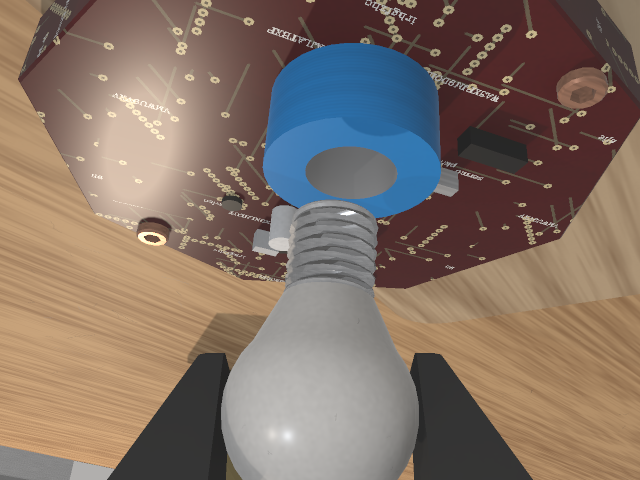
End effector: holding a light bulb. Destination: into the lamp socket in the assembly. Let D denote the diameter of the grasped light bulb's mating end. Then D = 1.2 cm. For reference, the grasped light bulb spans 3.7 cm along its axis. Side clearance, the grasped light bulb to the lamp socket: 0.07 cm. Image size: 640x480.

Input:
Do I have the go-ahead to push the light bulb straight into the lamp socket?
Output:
Not yet. Shift the light bulb 0.0020 m to the right and 0.0018 m further from the camera. Then guide it straight in.
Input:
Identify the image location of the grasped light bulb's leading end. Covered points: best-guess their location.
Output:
(334, 220)
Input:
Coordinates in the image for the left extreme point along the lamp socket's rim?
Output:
(305, 172)
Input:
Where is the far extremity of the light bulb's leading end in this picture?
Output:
(333, 241)
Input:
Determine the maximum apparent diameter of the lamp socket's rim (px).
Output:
92
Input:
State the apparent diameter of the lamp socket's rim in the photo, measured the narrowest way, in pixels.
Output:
52
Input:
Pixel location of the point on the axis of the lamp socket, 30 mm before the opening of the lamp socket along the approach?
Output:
(341, 375)
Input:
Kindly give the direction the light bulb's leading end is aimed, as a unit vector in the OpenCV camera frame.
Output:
[0.08, -0.88, 0.48]
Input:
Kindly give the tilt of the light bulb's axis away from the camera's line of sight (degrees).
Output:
60
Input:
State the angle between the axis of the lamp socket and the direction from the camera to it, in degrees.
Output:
55
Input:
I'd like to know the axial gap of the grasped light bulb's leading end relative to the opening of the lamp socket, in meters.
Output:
0.0090
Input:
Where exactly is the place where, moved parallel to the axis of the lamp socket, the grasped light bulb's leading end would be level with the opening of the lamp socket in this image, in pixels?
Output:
(337, 166)
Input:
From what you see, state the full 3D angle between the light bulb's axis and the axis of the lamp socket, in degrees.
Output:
1
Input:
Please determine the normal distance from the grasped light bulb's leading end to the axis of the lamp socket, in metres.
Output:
0.0027
